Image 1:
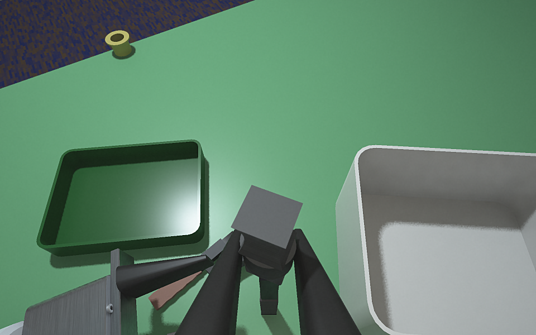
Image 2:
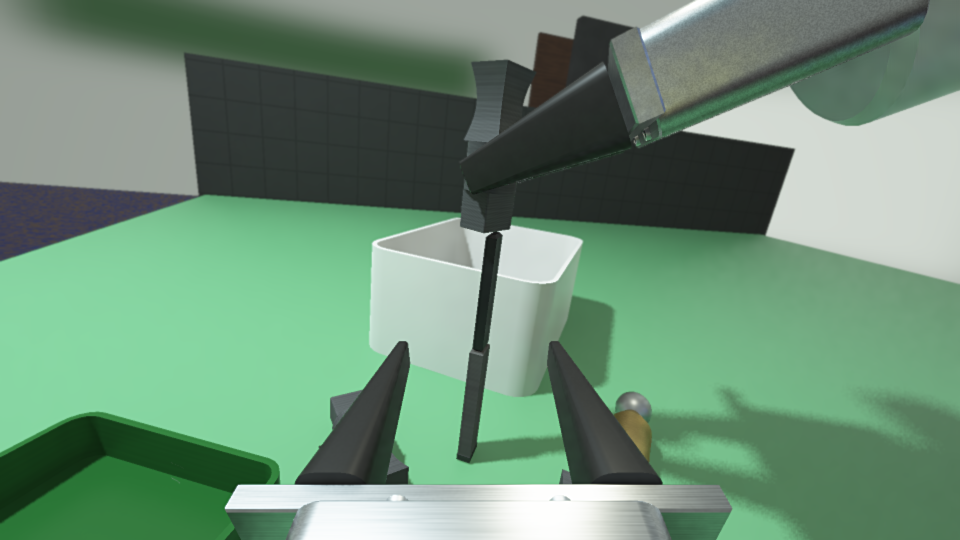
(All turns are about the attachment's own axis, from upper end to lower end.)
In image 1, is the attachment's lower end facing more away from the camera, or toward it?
away

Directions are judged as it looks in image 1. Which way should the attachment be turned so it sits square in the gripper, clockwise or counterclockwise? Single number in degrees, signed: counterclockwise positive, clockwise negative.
22

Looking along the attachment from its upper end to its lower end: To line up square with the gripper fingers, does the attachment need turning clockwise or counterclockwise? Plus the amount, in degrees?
22° counterclockwise

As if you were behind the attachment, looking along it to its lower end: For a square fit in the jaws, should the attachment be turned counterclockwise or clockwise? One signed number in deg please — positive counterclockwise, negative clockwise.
22

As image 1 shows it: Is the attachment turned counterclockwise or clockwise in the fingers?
clockwise
